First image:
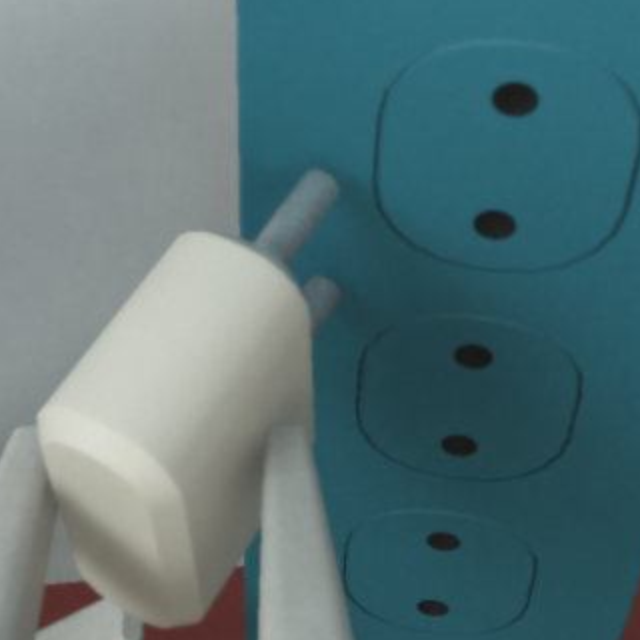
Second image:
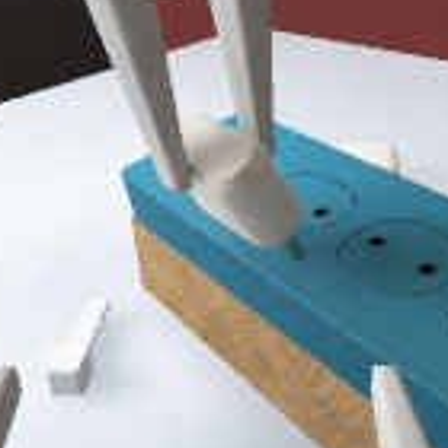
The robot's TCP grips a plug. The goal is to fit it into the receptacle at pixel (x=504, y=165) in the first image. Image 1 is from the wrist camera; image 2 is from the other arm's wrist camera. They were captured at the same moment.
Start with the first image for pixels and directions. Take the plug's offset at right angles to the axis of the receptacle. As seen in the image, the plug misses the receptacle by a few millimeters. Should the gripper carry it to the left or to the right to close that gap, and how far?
To the right, 18.6 mm

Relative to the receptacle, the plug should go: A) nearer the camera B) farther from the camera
A

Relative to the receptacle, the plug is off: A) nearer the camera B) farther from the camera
B

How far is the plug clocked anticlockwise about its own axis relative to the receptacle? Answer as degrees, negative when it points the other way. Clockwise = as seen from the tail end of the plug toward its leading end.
1

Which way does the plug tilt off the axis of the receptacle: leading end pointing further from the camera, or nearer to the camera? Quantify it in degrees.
nearer, 5°

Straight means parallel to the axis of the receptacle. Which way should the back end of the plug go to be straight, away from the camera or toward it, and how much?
Toward the camera, 5 degrees.

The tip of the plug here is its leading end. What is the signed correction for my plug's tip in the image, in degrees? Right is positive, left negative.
-21°
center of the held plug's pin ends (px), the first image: [326, 235]
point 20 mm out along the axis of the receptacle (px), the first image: [495, 308]
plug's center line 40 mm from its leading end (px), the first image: [127, 517]
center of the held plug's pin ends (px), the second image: [277, 241]
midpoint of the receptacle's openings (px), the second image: [301, 201]
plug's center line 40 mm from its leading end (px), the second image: [209, 152]
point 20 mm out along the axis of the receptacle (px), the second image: [290, 144]
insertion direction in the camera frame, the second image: [0.19, 0.83, 0.52]
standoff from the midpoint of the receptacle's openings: 1.4 mm
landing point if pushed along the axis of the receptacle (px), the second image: [278, 245]
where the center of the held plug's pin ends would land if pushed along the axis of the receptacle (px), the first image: [327, 226]
